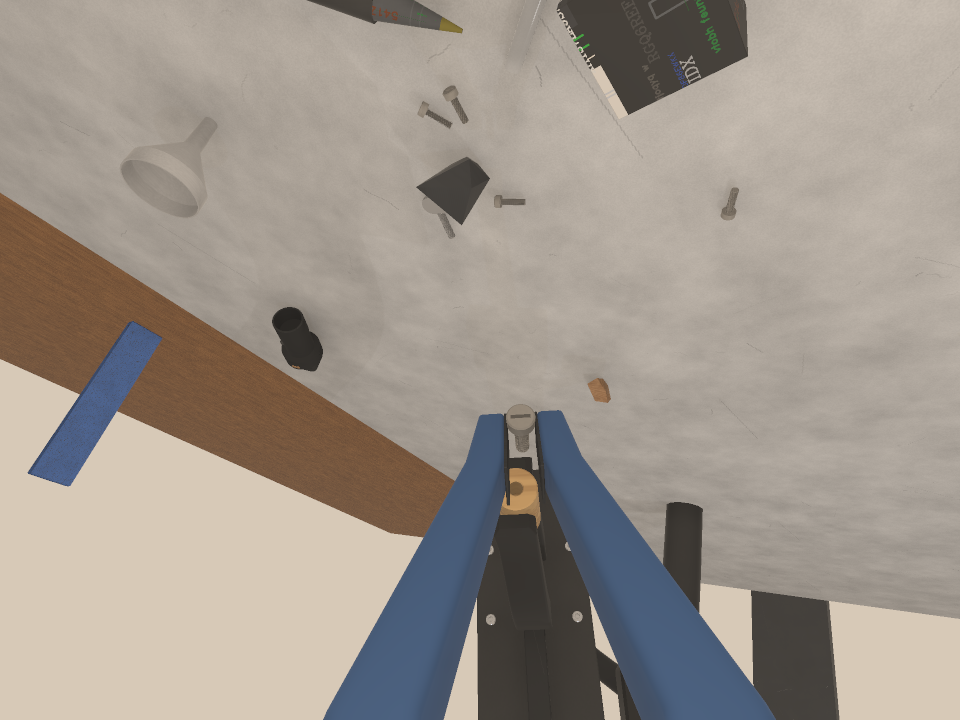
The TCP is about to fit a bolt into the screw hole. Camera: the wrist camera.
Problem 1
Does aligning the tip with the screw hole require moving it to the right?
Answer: No

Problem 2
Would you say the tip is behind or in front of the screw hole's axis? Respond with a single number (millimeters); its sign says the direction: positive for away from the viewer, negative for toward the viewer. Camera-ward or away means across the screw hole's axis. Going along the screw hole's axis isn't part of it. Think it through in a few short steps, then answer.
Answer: Tip at (522, 446), screw hole at (515, 488)
Gap along the axis ≈ 17.4 mm
Pushed straight in, it lands at (525, 470)
Its miss has a component of 15.8 px away from the viewer
Scale that way ≈ 3.04 px/mm
Offset = 15.8 / 3.04 = 5.2 mm
=> 5.2

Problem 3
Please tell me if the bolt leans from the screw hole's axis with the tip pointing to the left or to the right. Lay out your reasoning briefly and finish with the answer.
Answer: Tip at (522, 446)
10 mm back along its center line: (521, 431)
If it were straight, that would be at (520, 430)
The difference has a component of 1.1 px to the right
At about 3.67 px/mm, that's 1.1 / 3.67 = 0.3 mm
Its rear end leans asin(0.3 / 10) = 2° that way, so its tip points to the left
=> Left
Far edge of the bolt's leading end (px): (521, 440)
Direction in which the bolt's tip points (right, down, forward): [0.10, 0.56, 0.83]
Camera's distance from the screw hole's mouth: 16.5 cm
